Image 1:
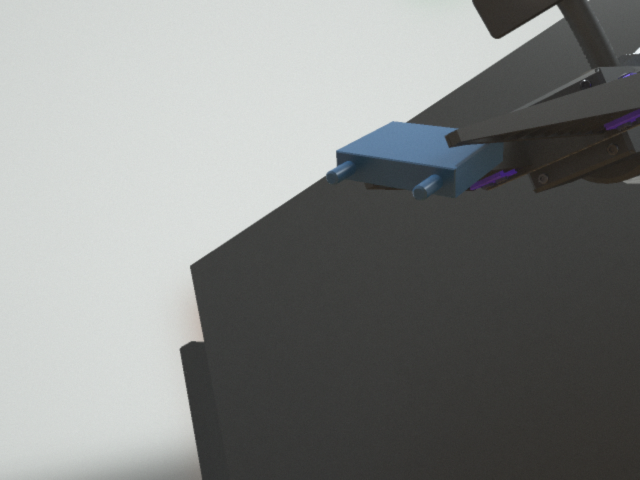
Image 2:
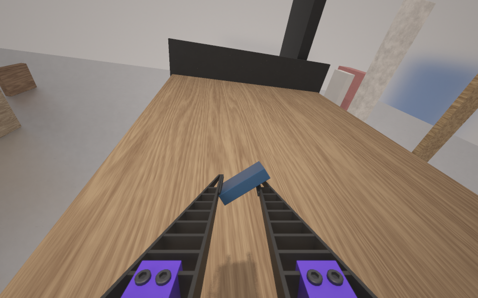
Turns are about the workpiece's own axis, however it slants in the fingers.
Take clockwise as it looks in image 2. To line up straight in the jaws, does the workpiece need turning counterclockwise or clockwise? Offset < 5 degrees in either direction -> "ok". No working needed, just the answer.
clockwise
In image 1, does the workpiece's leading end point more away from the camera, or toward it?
toward
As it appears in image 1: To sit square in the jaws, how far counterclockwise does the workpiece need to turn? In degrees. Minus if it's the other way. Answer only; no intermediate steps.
32
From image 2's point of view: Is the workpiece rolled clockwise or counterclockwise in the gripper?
counterclockwise
